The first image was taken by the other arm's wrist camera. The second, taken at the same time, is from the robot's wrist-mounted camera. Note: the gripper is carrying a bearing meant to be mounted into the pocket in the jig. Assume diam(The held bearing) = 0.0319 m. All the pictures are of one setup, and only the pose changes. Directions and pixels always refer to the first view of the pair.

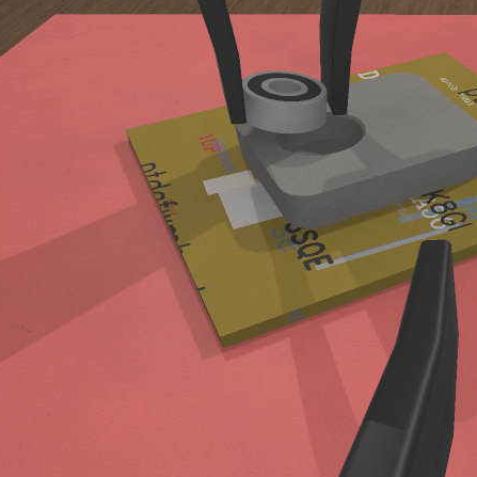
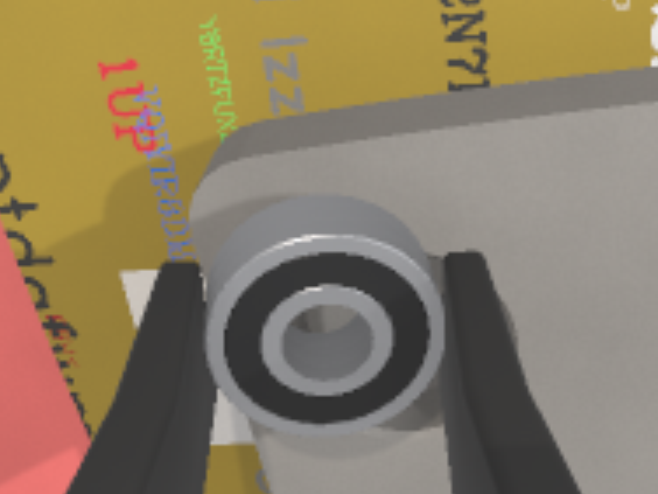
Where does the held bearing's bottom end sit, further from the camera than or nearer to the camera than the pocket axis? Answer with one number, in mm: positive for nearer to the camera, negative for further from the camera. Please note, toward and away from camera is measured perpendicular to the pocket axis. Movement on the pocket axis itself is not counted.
-10

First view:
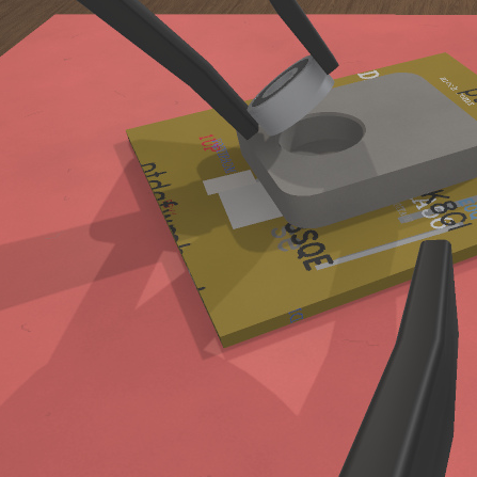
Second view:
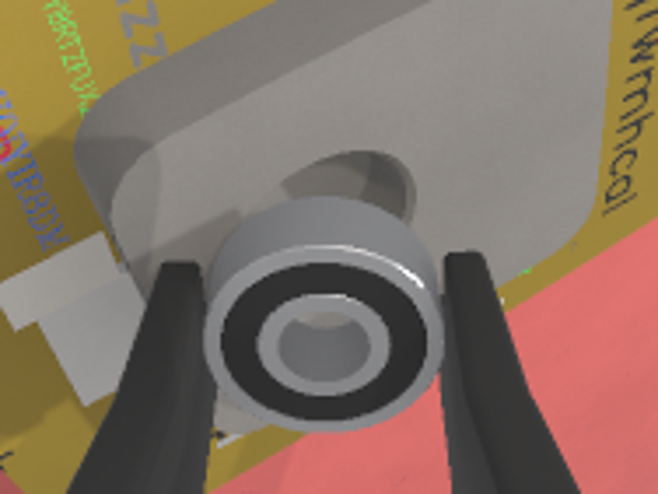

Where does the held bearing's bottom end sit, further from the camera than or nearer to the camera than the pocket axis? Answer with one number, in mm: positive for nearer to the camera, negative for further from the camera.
-2
